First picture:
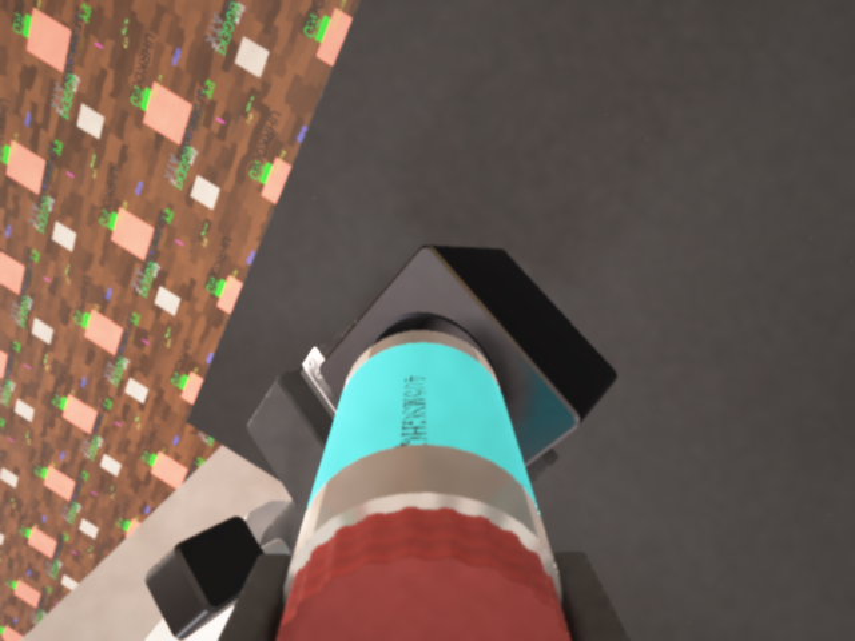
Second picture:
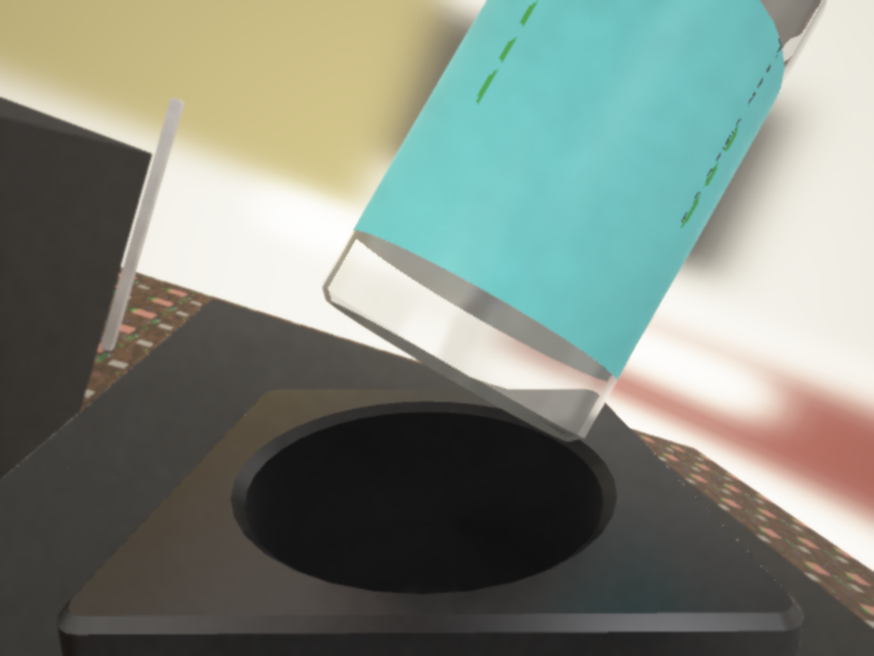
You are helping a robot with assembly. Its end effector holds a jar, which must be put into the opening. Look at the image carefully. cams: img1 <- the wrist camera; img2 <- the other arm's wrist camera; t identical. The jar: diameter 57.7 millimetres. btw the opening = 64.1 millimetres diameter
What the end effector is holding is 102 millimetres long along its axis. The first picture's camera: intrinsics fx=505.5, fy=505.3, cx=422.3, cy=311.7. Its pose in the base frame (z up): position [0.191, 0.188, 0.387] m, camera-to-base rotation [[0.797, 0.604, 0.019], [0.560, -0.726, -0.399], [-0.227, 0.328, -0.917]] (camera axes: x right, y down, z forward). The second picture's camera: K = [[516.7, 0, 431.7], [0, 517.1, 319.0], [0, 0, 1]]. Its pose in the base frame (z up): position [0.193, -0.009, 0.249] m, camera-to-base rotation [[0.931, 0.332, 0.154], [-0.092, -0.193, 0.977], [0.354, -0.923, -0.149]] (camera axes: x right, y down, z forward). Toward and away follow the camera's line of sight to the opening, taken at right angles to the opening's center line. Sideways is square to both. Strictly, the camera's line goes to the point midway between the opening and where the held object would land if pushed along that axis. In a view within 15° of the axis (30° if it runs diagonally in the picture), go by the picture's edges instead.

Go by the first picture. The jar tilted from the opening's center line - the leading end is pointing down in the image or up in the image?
Up
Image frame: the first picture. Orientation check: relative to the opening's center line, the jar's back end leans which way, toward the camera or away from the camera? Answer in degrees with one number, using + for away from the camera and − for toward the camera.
-21
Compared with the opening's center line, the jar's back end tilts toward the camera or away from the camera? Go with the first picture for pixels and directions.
Toward
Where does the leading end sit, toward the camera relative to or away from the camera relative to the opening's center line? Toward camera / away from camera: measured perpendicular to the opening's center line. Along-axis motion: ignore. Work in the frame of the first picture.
Toward
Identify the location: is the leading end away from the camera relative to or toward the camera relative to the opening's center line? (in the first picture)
Toward
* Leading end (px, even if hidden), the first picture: [421, 400]
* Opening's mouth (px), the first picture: [423, 394]
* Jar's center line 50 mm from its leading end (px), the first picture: [422, 488]
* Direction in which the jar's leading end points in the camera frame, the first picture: [0.00, -0.32, 0.95]
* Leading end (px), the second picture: [445, 367]
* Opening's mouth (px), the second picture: [424, 464]
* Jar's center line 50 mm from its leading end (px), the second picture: [570, 149]
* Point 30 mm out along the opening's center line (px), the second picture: [424, 306]
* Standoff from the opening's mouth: 16.4 mm
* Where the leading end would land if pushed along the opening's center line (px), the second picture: [445, 445]
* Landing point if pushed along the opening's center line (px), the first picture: [442, 390]
